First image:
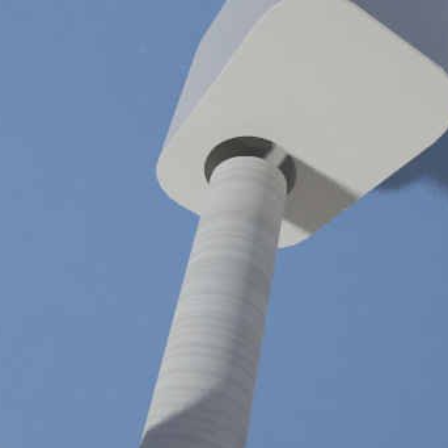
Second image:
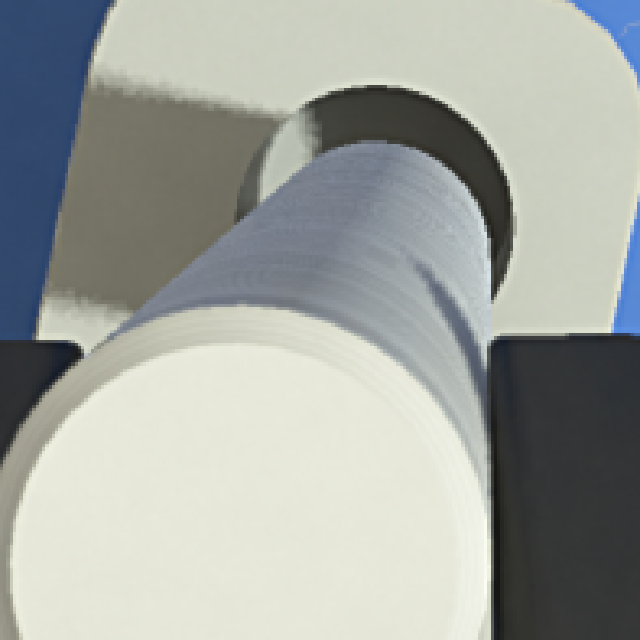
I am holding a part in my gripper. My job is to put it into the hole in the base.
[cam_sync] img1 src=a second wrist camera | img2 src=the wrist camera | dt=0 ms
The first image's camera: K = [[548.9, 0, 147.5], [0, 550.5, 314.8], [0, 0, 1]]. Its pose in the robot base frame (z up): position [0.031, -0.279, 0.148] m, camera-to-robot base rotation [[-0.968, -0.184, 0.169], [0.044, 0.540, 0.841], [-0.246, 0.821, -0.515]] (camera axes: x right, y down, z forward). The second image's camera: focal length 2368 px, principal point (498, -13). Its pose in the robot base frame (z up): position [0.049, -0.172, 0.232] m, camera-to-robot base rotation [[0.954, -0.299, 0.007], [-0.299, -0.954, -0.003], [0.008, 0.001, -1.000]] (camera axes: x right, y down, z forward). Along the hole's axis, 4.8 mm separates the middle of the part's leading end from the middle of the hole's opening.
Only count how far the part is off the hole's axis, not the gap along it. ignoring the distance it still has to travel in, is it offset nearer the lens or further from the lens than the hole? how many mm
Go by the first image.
nearer the lens, 1.8 mm
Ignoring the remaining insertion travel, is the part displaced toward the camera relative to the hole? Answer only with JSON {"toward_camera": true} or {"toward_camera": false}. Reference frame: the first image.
{"toward_camera": true}
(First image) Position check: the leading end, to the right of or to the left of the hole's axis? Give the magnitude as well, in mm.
Right, 0.3 mm
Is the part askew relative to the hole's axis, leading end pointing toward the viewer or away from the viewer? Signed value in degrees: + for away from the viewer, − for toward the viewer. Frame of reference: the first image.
0
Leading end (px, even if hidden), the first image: (248, 182)
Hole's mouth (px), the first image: (249, 174)
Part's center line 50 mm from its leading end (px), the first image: (207, 376)
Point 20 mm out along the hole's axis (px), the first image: (235, 237)
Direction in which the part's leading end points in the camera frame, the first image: [0.24, -0.83, 0.51]
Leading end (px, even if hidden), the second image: (375, 256)
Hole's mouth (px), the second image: (375, 225)
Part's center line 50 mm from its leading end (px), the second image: (330, 354)
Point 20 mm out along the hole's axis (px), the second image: (362, 254)
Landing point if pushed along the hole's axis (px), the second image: (377, 249)
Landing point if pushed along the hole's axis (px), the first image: (251, 168)
